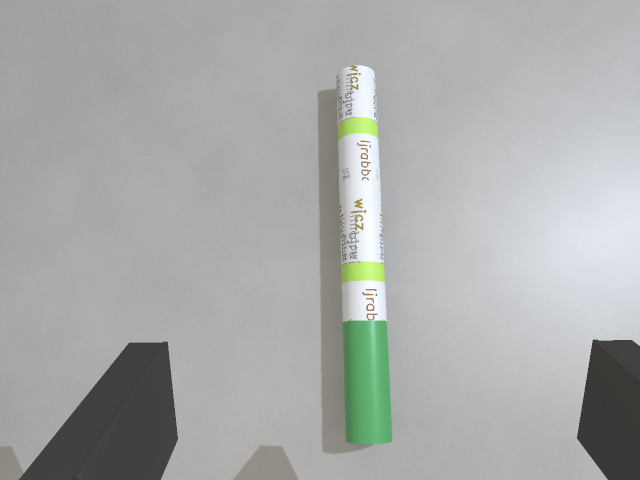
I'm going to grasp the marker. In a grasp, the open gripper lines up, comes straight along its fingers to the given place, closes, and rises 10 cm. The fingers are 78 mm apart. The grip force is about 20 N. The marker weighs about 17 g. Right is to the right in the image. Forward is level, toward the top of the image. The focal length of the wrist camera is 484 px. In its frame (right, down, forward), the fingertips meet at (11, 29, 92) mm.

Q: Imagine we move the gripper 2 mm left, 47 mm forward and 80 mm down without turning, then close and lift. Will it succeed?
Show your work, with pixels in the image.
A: Open fingertips: (242, 246) and (451, 244)
Their height above the table: 10 mm
Way in: clear.
The fingers overlap it by 13 mm from their tips.
Width at the pads: 16 mm
Once gripped, the pads press on it head-on.
Weight: about 17 g
Center of mass: (361, 242)
The pads can hold that.
Answer: Yes.

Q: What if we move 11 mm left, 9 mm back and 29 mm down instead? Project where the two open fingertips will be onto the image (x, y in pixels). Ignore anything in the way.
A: (162, 422) and (481, 421)

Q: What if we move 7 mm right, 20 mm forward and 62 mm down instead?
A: (258, 315) and (498, 314)

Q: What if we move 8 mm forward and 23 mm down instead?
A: (204, 351) and (529, 350)

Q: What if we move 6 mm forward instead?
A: (175, 359) and (579, 357)

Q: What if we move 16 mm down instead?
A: (195, 387) and (546, 385)
